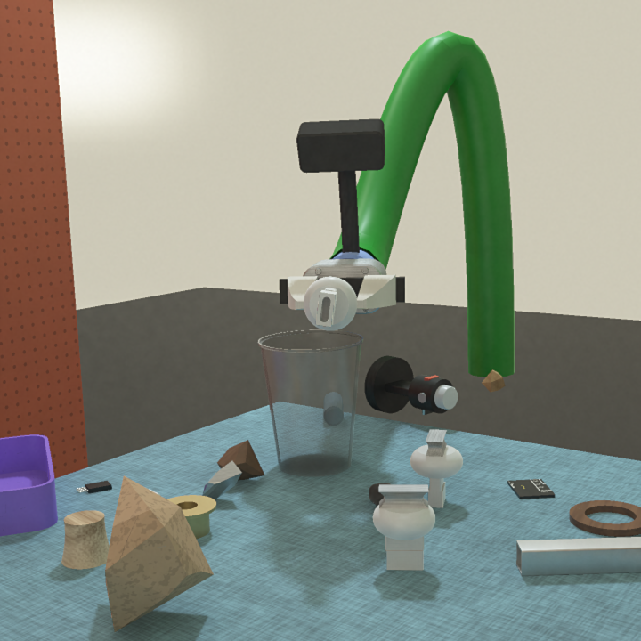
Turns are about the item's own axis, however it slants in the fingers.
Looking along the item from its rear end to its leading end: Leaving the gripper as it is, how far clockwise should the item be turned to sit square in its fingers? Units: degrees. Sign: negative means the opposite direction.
+9
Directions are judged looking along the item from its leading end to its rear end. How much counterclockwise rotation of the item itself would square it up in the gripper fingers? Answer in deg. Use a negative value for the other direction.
+9
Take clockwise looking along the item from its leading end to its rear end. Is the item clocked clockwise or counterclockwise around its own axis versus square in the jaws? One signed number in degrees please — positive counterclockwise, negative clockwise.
-9
